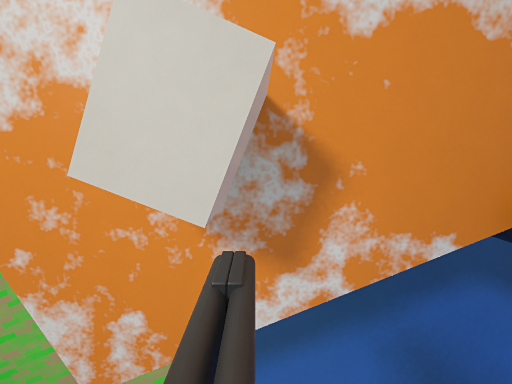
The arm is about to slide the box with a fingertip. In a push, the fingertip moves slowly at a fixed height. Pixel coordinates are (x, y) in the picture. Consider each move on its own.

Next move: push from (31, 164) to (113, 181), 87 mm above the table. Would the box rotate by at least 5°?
Yes.

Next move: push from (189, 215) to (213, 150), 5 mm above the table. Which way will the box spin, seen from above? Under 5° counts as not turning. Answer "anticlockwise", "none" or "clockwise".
anticlockwise

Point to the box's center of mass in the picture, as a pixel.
(191, 125)

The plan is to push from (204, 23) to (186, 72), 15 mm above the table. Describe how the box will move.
It slides, and turns counterclockwise by about 15° (seen from above).

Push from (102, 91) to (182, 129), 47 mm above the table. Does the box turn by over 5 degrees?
Yes.

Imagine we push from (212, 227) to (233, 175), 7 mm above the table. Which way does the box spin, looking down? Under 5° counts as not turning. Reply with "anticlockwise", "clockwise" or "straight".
anticlockwise
